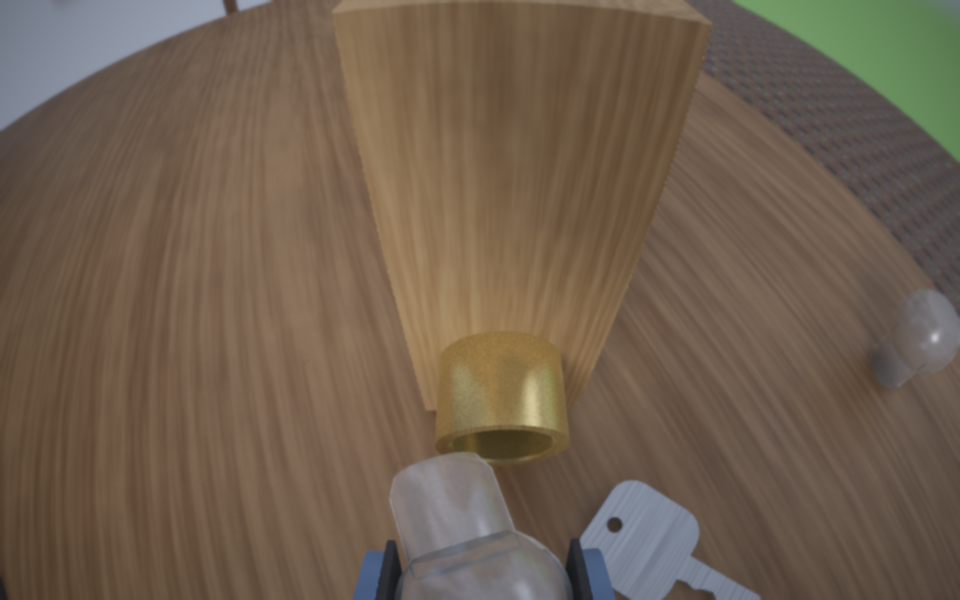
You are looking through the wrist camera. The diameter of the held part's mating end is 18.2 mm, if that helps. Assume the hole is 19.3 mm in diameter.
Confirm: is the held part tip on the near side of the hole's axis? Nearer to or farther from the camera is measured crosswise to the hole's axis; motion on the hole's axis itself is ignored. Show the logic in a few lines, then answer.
Leading end at [436, 470], hole at [502, 447]
Gap along the axis ≈ 5.7 mm
Pushed straight in, it lands at [437, 439]
Its miss has a component of 8.5 px to the near side
Scale that way ≈ 1.7 px/mm
Offset = 8.5 / 1.7 = 5.0 mm
So: yes
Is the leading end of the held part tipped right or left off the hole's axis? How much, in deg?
left, 18°
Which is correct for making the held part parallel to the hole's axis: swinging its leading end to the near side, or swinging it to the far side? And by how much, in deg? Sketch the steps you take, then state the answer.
If it were straight, the held part would be seen about 75° from end-on
It's seen about 74° from end-on
Its back end leans 75 - 74 = 1° to the near side, so its leading end points to the far side
So: near side, 1°
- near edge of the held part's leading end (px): [432, 457]
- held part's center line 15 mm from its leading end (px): [463, 552]
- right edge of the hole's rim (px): [553, 446]
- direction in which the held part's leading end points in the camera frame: [-0.32, -0.76, 0.57]
